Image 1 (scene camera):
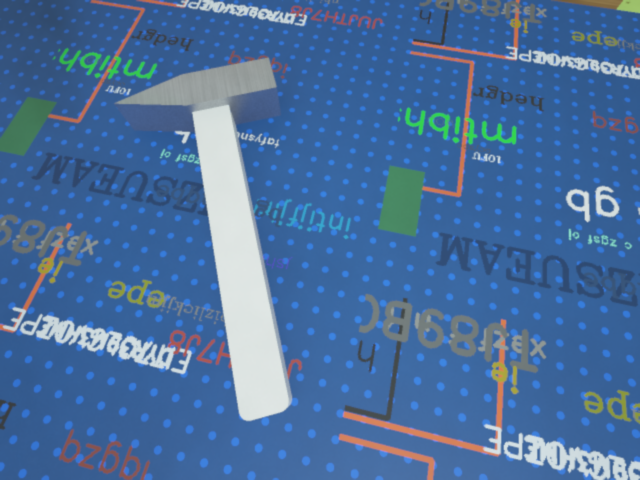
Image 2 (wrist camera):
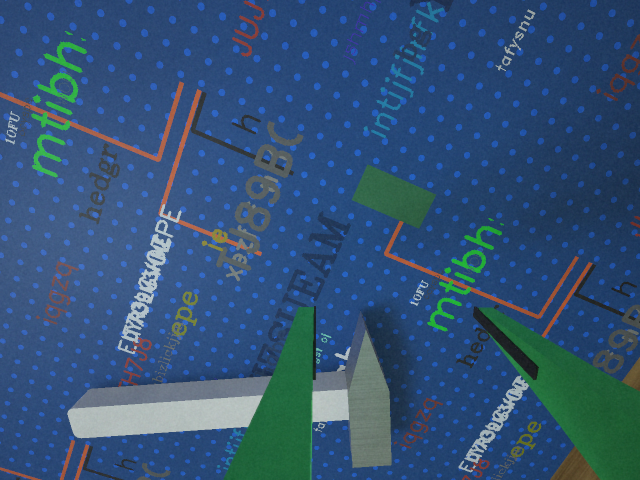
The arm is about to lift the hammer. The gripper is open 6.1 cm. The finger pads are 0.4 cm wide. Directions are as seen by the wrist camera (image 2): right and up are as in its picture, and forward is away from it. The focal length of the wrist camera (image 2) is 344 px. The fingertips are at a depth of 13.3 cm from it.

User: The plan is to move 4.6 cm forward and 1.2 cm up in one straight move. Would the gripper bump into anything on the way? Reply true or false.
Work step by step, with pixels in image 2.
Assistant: Path of the gripper's tip: (394, 311) to (374, 270)
Height above the table: 6.1 cm to 1.3 cm
Nothing is in the way.
Answer: false

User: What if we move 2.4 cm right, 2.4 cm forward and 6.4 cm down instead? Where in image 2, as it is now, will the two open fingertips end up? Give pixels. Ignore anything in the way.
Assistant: (369, 441) and (503, 441)

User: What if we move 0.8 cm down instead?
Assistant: (316, 332) and (473, 332)

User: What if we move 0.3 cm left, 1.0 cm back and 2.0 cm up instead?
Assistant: (308, 261) and (477, 262)
